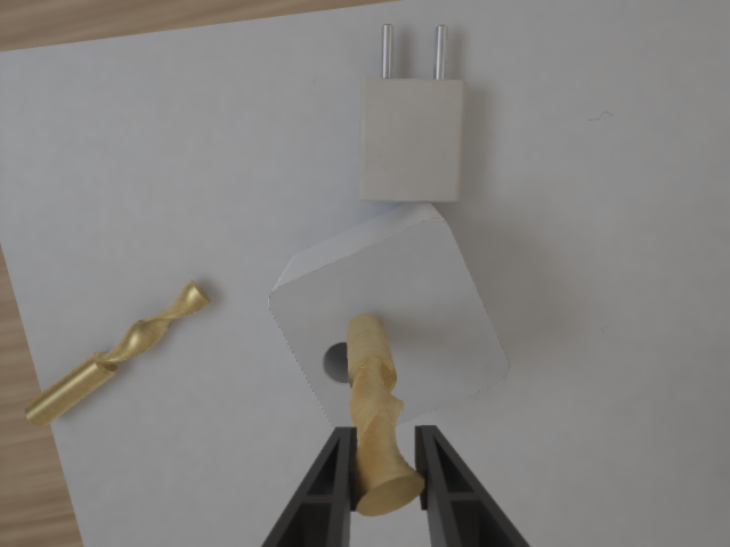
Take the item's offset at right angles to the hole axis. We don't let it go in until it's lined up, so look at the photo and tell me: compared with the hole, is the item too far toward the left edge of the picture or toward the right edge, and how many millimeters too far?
Toward the right edge, 5.7 mm
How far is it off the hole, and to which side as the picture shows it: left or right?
5.7 mm to the right
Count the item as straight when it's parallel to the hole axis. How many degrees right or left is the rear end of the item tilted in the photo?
2.7° right.
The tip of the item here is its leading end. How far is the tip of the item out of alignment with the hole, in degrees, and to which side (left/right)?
2.7 degrees, left
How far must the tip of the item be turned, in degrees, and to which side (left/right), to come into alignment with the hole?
2.7 degrees, right
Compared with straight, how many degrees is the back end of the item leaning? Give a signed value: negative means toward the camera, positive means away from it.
-2.9°
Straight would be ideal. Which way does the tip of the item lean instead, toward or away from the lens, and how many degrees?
Away from the lens, 2.9°
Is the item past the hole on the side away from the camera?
No
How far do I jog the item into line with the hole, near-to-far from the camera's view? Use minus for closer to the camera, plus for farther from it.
+12.3 mm
